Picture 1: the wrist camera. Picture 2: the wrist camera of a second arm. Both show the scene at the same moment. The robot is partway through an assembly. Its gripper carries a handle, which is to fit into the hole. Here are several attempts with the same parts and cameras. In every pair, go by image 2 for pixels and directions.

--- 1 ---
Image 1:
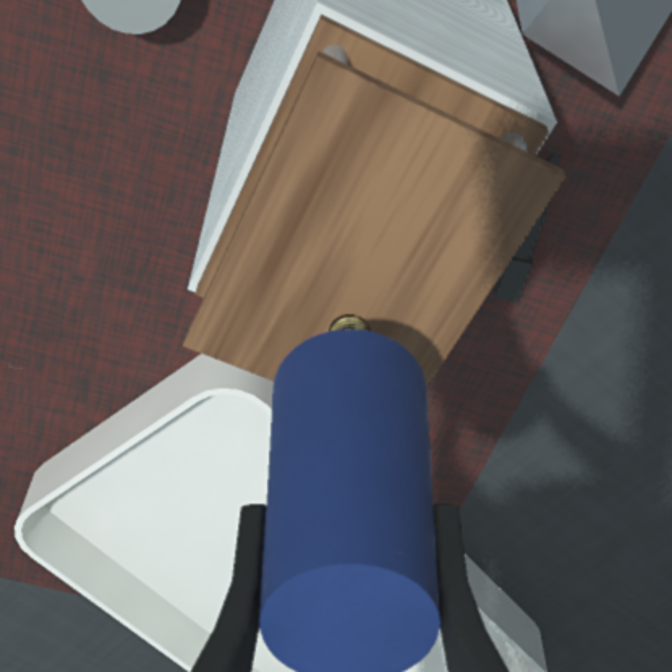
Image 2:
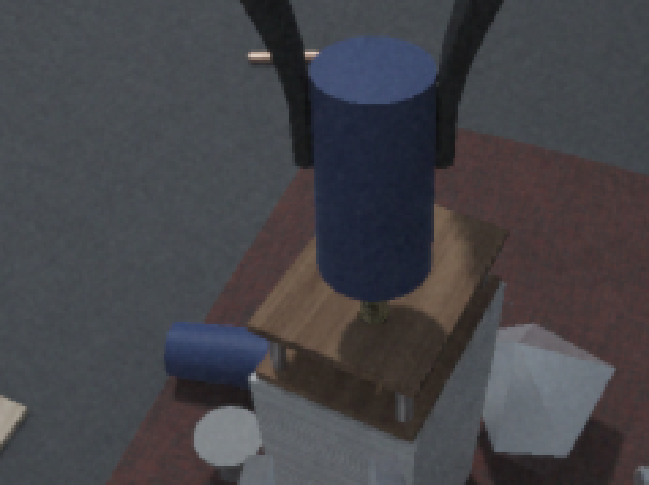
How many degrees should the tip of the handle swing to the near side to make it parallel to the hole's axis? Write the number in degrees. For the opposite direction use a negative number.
0
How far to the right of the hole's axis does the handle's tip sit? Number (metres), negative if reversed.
0.000
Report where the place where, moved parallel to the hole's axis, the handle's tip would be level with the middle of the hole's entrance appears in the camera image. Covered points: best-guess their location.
(374, 313)
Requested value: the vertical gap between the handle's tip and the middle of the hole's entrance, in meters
0.000

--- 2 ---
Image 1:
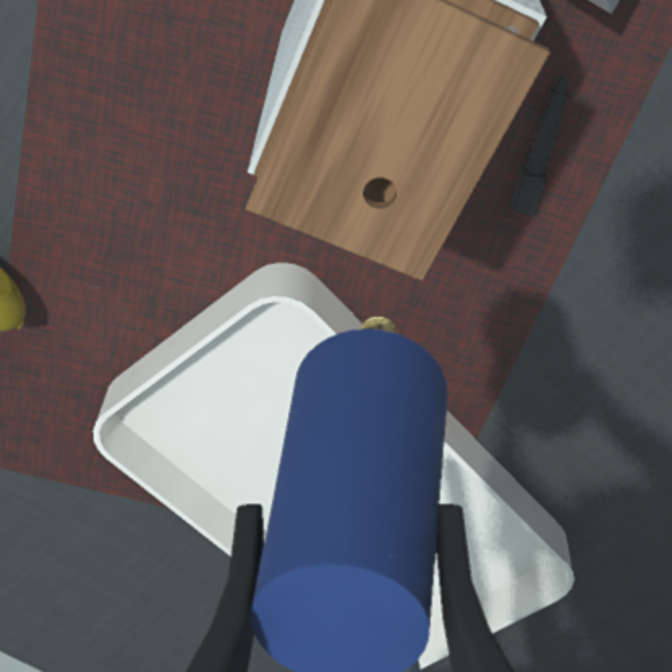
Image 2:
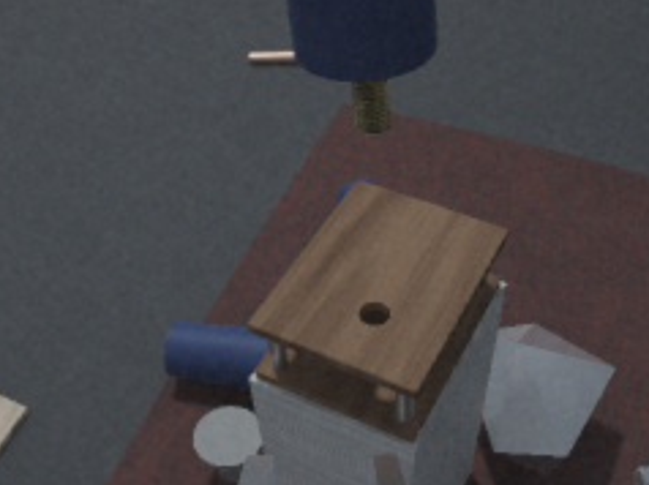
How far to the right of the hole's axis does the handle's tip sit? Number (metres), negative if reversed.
0.000
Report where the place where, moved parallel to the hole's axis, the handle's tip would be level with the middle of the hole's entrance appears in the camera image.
(374, 314)
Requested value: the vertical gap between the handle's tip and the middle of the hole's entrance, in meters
0.064
